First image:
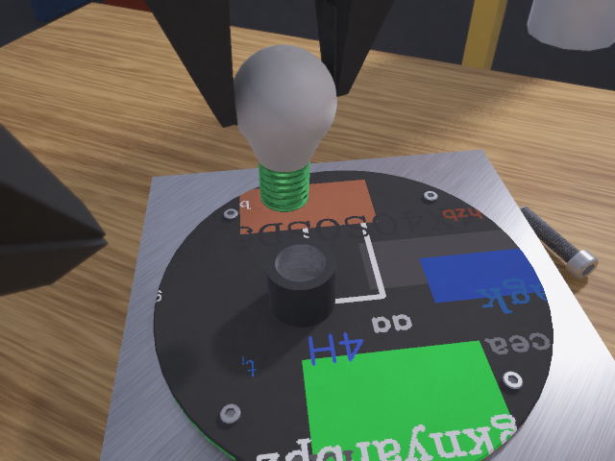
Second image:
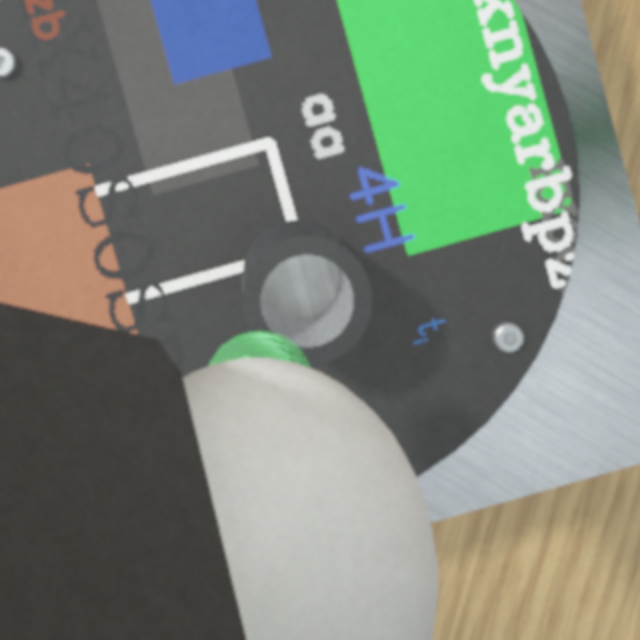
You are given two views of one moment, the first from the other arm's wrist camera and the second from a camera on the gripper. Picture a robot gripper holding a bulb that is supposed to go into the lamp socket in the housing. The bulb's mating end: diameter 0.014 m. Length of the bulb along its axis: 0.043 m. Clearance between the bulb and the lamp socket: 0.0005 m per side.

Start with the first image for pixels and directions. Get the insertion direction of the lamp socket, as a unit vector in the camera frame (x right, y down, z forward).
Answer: [0.02, 0.71, 0.70]

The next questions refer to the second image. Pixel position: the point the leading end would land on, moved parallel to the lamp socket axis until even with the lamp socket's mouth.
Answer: (256, 334)

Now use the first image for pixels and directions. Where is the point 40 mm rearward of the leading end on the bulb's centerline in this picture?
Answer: (283, 60)

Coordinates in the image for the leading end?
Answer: (284, 197)

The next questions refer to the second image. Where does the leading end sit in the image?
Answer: (259, 382)

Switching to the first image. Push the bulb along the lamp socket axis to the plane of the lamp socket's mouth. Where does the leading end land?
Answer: (287, 241)

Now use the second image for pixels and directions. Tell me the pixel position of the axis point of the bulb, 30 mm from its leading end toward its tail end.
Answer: (257, 541)

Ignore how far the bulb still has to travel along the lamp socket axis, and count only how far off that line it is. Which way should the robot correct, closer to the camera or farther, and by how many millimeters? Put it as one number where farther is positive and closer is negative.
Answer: -3.7 mm

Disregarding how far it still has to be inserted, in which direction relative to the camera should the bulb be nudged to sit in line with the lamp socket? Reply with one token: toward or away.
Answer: toward

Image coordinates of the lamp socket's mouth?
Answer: (307, 301)

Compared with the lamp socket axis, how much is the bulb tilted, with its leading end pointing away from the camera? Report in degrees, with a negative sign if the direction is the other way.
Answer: +3

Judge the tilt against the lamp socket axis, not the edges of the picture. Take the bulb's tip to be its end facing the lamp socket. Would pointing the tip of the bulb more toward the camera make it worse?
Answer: No

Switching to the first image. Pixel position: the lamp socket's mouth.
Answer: (300, 262)

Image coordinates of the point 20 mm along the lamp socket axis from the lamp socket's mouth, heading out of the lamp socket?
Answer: (297, 211)

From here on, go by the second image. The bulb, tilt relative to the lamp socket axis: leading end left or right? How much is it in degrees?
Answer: Right, 1 degree

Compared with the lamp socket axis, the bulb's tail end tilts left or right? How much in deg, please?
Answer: Left, 1 degree

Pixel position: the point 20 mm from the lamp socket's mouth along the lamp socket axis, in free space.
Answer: (325, 348)

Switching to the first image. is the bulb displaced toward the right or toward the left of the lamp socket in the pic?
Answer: toward the left

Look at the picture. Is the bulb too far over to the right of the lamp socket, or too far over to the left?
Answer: left

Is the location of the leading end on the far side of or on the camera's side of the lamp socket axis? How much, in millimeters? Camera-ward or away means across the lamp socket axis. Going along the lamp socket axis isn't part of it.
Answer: Far side, 9.2 mm

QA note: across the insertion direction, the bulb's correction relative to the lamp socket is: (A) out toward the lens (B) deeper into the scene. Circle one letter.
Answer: A
